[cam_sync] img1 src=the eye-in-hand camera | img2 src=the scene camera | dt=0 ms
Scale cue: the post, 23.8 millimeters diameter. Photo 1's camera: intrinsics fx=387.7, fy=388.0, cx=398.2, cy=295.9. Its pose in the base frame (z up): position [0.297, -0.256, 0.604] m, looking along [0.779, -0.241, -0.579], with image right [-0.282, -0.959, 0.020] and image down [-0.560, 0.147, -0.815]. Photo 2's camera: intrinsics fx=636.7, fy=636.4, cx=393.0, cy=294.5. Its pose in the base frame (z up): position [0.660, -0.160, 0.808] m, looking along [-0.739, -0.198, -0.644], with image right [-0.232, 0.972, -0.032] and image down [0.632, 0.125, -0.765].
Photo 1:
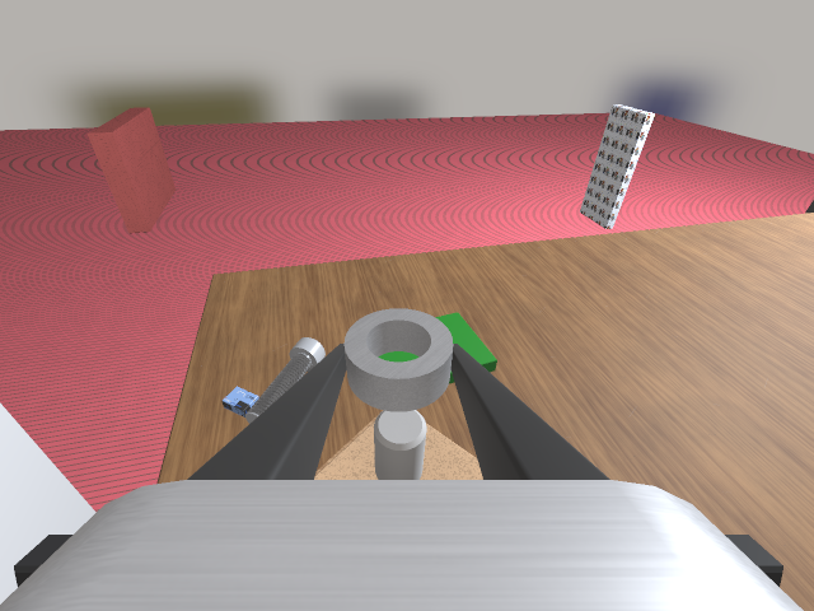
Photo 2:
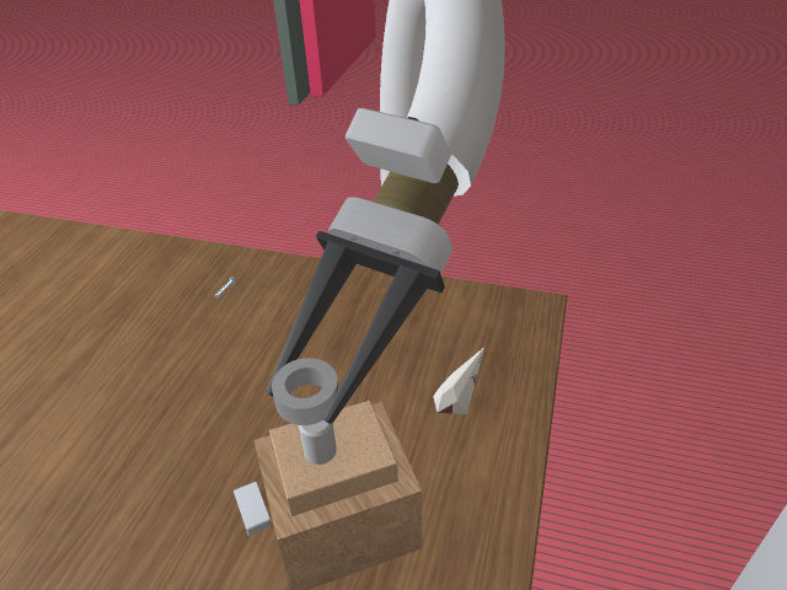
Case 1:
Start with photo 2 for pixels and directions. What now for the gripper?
Swing the held piece's rear end 2° away from the viewer, pivoting on its lower end. Move the held piece 0.22 cm to the right and 0.42 cm away from the viewer. Then guide it straight on.
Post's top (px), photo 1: (400, 424)
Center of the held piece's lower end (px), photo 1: (398, 371)
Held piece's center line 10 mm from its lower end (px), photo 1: (398, 353)
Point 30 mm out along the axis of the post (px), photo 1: (402, 377)
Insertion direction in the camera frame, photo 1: [-0.02, 0.82, 0.58]
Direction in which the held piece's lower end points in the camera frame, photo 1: [0.00, 0.84, 0.55]
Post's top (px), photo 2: (315, 421)
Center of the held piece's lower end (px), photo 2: (307, 399)
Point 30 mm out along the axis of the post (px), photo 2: (310, 392)
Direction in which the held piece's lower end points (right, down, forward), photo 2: [0.03, 0.74, 0.68]
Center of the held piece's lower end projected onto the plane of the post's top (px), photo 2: (312, 426)
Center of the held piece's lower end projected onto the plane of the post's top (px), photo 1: (397, 415)
